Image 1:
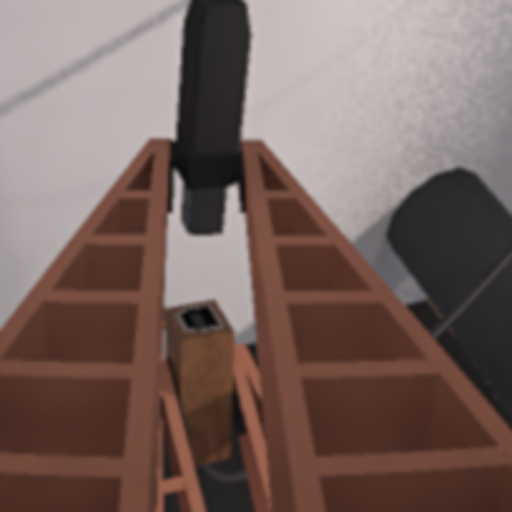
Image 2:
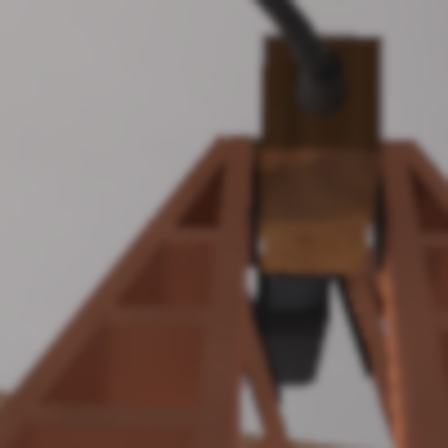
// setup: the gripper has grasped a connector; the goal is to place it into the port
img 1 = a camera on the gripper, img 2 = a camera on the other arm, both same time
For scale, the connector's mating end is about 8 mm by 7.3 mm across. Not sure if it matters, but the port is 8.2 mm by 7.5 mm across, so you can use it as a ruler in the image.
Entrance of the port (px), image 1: (198, 318)
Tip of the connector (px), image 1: (200, 226)
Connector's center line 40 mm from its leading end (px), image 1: (215, 47)
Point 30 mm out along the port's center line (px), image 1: (199, 198)
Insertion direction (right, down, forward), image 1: [-0.02, 0.91, 0.41]
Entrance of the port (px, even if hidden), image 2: (312, 223)
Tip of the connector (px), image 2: (299, 252)
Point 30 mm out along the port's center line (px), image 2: (308, 294)
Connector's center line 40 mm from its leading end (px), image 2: (285, 344)
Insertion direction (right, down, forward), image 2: [0.03, -0.38, -0.92]
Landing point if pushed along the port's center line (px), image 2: (302, 198)
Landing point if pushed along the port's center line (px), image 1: (199, 309)
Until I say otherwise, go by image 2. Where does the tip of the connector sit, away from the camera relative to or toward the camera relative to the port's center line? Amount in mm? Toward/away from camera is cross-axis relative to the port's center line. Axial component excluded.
Away, 3 mm
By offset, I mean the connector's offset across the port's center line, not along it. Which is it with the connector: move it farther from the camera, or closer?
Move it closer to the camera, 3 mm.
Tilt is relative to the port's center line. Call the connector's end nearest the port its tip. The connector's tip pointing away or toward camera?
away
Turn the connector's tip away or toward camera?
toward
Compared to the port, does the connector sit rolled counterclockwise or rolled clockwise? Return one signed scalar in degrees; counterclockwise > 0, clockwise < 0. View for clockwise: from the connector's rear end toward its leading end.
-1
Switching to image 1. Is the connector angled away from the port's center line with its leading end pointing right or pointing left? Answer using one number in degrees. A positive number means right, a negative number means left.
-3
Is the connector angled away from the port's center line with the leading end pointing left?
Yes
